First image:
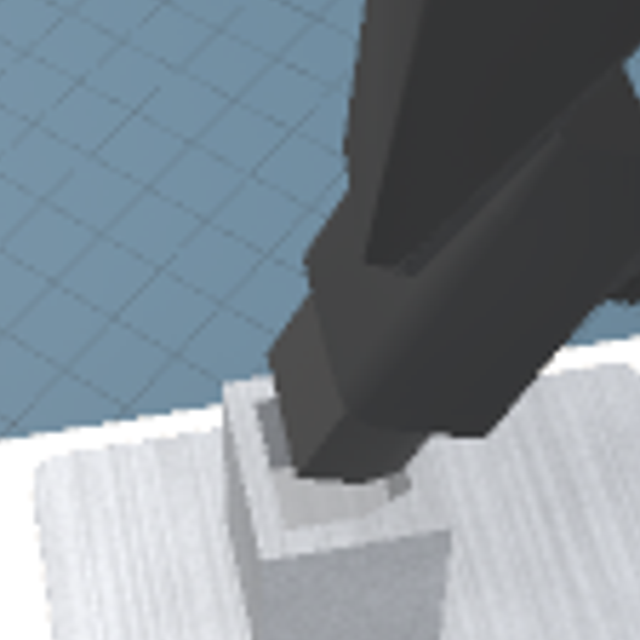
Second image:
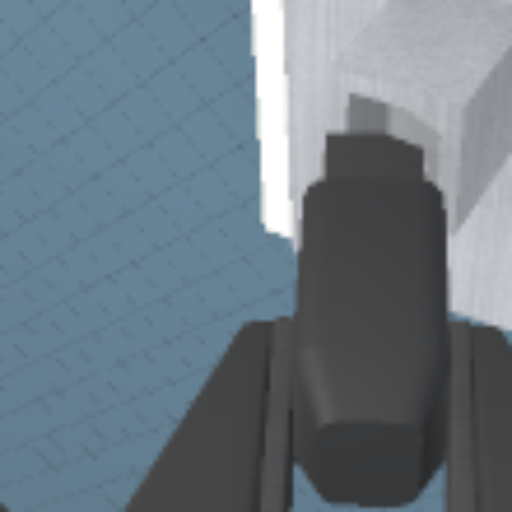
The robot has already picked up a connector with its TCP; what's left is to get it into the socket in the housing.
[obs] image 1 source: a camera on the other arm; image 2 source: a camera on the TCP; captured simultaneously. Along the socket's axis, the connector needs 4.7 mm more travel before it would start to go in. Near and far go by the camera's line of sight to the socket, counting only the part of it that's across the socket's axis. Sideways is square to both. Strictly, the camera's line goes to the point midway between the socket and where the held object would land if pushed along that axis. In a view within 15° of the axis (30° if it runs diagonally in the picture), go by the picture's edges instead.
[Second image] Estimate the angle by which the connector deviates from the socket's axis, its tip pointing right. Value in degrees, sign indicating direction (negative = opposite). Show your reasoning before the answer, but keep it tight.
Tip at [374, 177]
30 mm back along its center line: [370, 377]
If it were straight, that would be at [238, 350]
The difference has a component of 119.8 px right
At about 10.51 px/mm, that's 119.8 / 10.51 = 11.4 mm
Its rear end leans asin(11.4 / 30) = 22° that way, so its tip points left
Answer: -22

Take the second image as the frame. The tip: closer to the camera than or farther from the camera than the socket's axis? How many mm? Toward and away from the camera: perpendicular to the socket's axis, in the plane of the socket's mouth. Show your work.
The second image: tip at [374, 177], socket at [393, 154]
The first image: tip at [335, 422], socket at [334, 454]
Let g be the gap along the axis, d the offset away from the second image's camera, and s the offset to the right in the second image
s ≈ 0.0 mm
In the second image it looks 3.2 mm out along the axis: 0.68 g + 0.73 d = 3.2
In the first image it looks 2.6 mm out along the axis: 0.56 g - 0.8 d - 0.2 s = 2.6
Solving: g = 4.7 mm, d = 0.0 mm
Answer: 0.0 mm
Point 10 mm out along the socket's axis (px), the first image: [337, 383]
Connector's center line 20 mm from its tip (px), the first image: [449, 271]
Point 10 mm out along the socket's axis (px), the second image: [353, 204]
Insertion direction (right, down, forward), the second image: [0.43, -0.65, 0.63]
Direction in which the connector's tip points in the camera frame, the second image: [0.01, -0.73, 0.68]
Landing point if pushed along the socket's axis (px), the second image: [392, 154]
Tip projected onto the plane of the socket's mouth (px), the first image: [334, 454]

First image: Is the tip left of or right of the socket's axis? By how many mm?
0.0 mm

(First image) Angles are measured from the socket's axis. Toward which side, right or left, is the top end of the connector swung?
right

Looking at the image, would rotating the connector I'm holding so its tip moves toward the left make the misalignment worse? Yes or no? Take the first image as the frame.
Yes
